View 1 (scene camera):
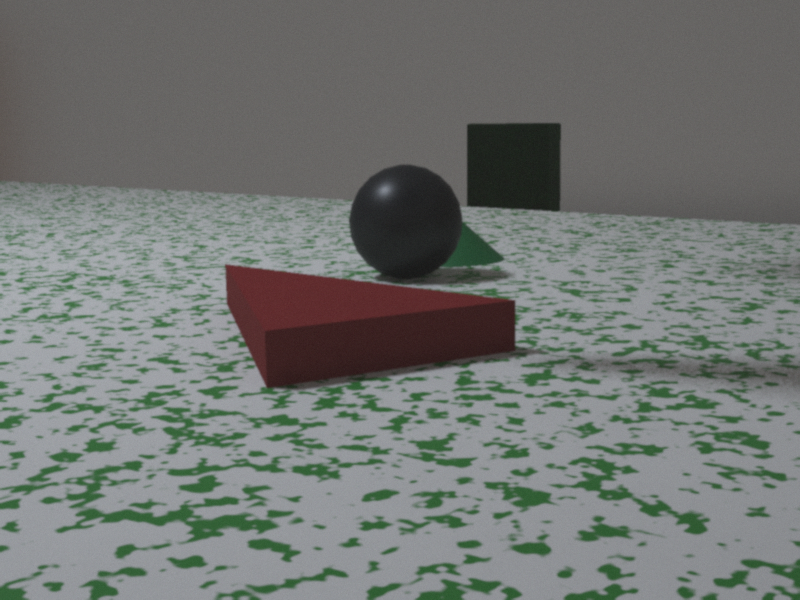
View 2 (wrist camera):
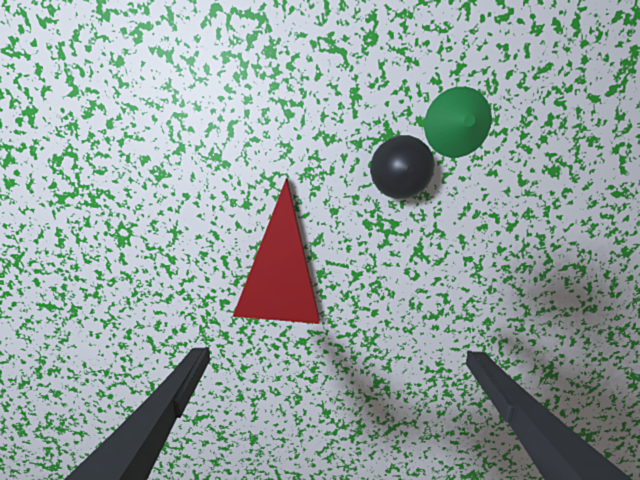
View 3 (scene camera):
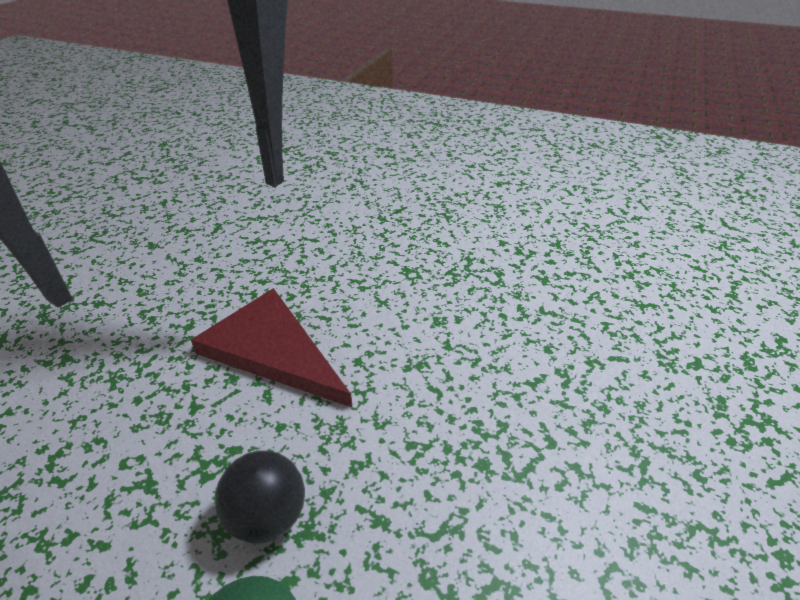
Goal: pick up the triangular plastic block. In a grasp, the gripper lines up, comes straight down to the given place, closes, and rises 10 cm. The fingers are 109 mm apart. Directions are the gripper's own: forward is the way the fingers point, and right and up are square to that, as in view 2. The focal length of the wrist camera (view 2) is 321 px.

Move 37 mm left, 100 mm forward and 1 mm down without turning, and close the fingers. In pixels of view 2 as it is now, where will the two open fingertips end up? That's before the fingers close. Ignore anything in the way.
[203, 269] and [353, 272]

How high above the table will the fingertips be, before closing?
9 mm

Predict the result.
It's held firmly, and lifts cleanly.
